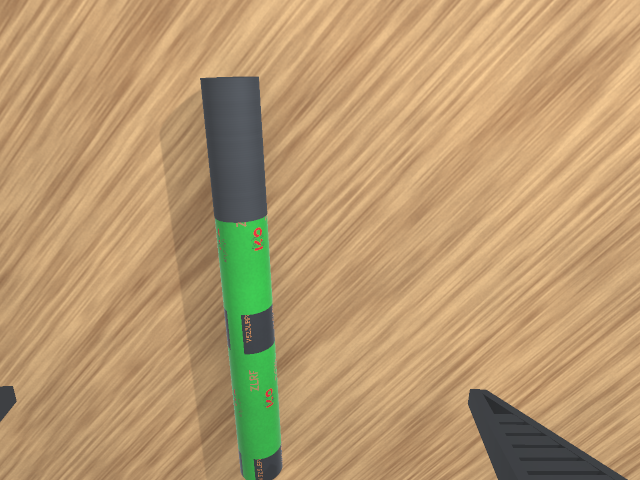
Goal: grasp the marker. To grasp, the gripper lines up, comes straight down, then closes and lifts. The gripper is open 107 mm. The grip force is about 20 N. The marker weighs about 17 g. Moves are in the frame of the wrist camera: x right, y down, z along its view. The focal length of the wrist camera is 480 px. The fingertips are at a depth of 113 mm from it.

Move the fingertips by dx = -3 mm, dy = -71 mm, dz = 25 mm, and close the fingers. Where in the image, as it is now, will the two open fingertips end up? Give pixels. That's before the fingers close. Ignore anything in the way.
[59, 120] and [429, 124]

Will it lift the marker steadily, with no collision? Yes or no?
Yes

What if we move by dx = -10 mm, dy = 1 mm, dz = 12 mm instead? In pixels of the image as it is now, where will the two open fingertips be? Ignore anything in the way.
[4, 384] and [416, 387]

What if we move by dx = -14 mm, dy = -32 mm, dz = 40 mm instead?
[50, 253] and [385, 256]

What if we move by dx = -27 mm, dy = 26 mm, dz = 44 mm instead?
[19, 430] and [346, 431]
